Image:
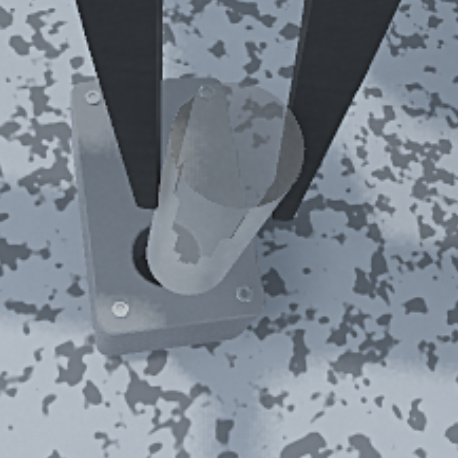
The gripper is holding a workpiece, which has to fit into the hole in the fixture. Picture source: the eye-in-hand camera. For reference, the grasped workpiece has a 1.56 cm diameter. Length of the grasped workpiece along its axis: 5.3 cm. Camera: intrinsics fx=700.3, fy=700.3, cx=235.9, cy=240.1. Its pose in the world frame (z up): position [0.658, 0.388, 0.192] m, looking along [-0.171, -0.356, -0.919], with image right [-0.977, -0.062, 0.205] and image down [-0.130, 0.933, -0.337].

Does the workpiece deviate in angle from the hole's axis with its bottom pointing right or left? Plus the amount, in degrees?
0 degrees
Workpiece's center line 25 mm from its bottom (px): [206, 215]

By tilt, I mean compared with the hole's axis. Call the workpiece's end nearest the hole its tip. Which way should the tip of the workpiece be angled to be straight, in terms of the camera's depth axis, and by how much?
Toward the camera, 5°

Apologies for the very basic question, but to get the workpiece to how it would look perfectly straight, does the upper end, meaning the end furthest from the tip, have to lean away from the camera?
Yes
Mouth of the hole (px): [166, 253]

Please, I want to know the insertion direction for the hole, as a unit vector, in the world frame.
[0.00, 0.00, -1.00]
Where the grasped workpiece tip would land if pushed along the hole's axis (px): [164, 308]
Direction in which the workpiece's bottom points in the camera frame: [-0.17, 0.26, 0.95]

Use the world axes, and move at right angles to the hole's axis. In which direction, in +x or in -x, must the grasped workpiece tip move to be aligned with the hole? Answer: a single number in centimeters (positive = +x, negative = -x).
0.08
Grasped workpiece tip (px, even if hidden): [188, 254]
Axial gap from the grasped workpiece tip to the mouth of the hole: 4.04 cm

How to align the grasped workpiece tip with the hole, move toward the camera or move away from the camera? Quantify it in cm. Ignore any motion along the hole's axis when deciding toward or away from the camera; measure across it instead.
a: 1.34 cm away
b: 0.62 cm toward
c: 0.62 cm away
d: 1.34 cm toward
a
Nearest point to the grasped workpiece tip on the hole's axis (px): [190, 186]

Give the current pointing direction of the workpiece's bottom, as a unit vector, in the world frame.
[-0.03, -0.09, -1.00]
